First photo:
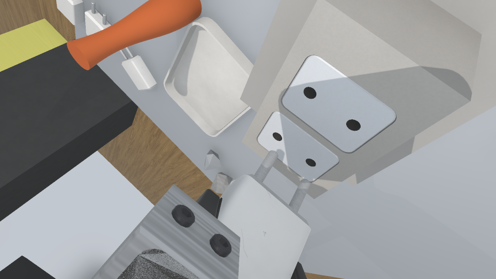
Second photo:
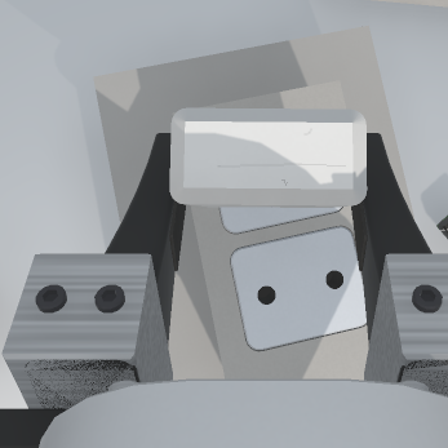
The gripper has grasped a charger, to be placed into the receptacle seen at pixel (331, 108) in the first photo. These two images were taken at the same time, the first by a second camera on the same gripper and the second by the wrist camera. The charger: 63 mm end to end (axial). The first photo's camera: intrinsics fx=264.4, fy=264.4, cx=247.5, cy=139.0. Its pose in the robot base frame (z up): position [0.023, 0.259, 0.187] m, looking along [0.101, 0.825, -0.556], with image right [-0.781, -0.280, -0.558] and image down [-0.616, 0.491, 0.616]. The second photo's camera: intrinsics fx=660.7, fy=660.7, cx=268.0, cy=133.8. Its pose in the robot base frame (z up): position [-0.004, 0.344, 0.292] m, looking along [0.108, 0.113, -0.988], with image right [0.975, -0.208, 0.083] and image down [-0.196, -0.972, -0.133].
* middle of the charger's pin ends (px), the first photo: (290, 167)
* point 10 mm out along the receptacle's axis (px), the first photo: (319, 125)
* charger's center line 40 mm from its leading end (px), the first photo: (243, 251)
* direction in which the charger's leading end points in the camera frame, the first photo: [0.49, -0.67, 0.56]
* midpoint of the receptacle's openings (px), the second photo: (300, 287)
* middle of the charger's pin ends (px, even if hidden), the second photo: (268, 176)
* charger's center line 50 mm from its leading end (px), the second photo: (268, 161)
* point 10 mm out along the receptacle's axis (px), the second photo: (305, 291)
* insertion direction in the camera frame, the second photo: [-0.08, 0.13, 0.99]
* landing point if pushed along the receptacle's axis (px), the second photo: (265, 178)
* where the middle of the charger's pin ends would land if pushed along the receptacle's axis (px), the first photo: (300, 153)
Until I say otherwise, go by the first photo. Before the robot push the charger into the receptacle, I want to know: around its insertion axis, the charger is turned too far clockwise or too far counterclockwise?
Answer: Too far clockwise
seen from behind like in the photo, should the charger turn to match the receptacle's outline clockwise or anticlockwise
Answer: anticlockwise
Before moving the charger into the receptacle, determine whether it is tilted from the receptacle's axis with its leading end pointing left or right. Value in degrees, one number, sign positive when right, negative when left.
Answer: -5
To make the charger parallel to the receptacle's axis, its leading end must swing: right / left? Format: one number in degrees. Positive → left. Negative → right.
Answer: -5
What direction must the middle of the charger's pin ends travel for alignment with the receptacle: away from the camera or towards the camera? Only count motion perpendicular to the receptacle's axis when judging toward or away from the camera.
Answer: towards
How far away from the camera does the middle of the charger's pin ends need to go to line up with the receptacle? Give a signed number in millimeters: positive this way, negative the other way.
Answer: -31
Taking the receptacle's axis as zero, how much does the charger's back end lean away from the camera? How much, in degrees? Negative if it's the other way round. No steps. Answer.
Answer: 1
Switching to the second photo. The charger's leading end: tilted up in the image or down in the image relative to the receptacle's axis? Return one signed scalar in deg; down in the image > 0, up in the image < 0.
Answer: -1
